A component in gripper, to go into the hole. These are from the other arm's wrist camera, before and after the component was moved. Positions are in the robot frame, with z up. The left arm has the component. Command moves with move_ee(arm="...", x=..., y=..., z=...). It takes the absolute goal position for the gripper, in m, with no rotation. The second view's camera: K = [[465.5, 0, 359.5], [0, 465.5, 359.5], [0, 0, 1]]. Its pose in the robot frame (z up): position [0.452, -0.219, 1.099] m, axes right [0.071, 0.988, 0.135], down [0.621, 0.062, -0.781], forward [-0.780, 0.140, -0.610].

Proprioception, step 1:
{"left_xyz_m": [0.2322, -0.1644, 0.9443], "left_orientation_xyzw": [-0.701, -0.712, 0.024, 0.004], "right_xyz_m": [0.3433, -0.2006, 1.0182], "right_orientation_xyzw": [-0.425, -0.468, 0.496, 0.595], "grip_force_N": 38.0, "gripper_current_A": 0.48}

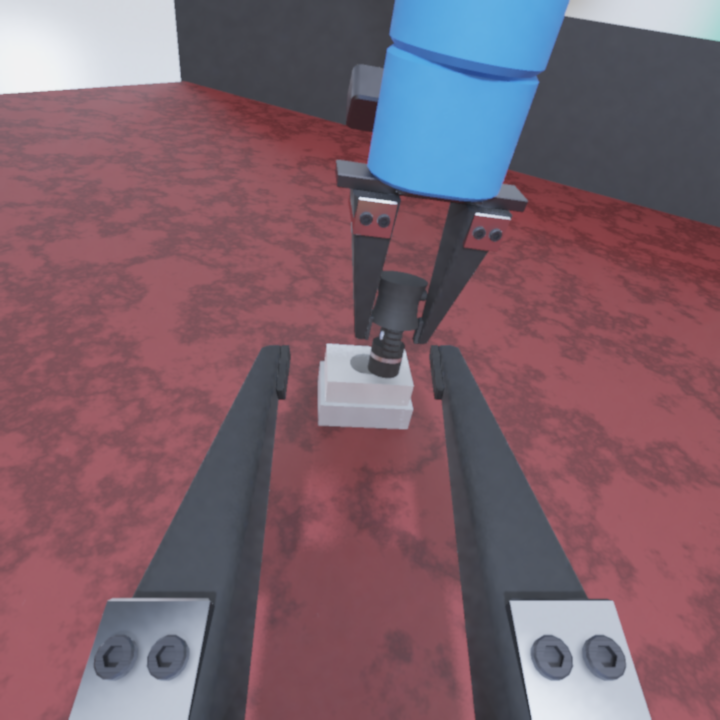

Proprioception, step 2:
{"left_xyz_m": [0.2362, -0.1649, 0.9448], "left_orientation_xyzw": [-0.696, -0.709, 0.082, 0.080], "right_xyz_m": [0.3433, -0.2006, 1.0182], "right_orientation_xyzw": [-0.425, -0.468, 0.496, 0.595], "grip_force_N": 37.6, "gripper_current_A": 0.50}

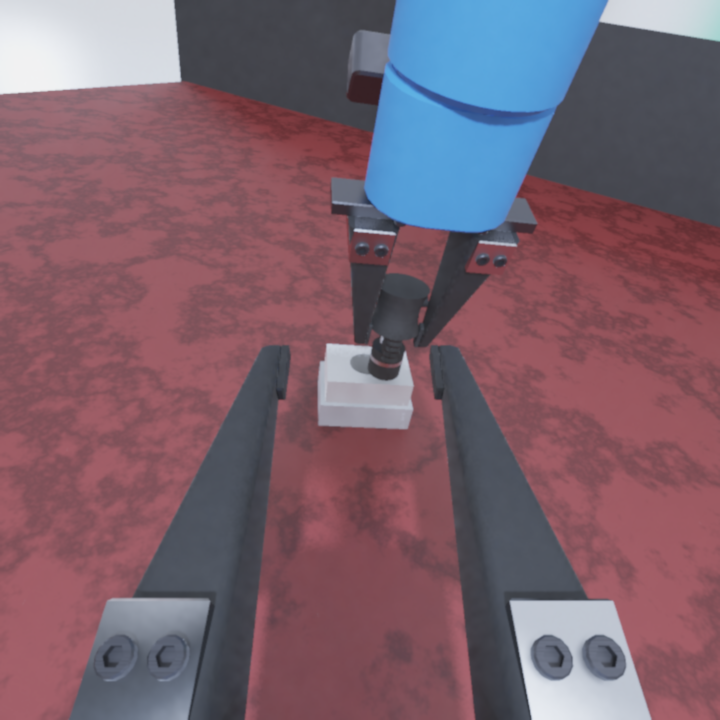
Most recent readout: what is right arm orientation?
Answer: [-0.425, -0.468, 0.496, 0.595]
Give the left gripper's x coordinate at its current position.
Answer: 0.2362 m
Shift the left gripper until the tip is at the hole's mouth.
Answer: move_ee(arm="left", x=0.2272, y=-0.1742, z=0.9424)
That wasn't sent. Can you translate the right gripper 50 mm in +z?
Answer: move_ee(arm="right", x=0.3433, y=-0.2006, z=1.0682)
